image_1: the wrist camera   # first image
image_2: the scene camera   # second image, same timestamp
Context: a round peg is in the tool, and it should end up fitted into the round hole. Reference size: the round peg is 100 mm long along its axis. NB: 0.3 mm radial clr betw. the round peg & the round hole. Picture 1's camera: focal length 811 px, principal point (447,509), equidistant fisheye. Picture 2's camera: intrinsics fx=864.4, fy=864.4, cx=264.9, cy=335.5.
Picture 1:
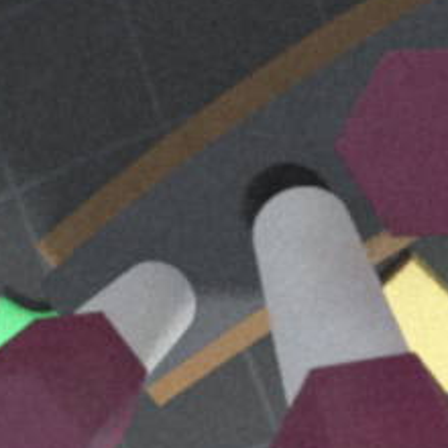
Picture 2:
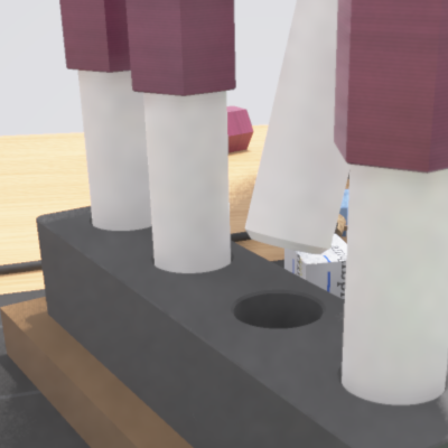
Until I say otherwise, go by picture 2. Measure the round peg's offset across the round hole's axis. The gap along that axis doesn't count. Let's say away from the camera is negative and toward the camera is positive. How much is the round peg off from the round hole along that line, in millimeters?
-5.4 mm

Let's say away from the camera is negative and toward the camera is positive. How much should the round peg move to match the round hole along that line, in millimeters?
+5.4 mm

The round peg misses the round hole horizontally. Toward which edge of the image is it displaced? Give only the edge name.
right

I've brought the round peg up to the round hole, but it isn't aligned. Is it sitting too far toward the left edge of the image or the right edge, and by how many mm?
The right edge, 1.8 mm

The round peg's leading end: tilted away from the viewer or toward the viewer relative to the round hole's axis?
Toward

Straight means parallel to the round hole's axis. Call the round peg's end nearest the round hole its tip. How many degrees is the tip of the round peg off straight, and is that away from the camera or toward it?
17°, toward the camera

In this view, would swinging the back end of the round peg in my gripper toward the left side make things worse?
No
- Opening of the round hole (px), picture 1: (287,209)
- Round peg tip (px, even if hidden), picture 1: (301,228)
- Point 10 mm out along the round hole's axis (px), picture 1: (279,216)
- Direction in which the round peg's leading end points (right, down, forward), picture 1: [-0.28, -0.69, 0.67]
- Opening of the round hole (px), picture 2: (278,308)
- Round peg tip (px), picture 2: (285,246)
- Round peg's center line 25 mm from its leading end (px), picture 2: (310,142)
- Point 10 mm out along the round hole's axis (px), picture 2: (278,269)
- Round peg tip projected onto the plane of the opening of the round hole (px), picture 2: (285,299)
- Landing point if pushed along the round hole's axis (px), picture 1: (310,216)

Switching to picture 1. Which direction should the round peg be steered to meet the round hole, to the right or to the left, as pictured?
It should be steered to the left.

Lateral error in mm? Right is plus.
5.2 mm
